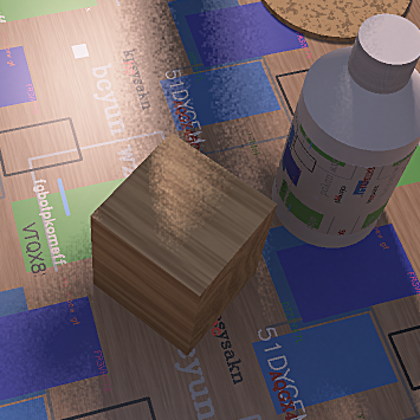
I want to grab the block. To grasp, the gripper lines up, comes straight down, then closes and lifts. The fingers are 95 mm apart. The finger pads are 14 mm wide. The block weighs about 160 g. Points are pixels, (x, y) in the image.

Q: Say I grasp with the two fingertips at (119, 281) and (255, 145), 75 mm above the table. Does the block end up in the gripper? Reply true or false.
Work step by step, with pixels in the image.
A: Way in: clear.
Between the pads: nothing. They close 3 mm short of it.
Answer: false
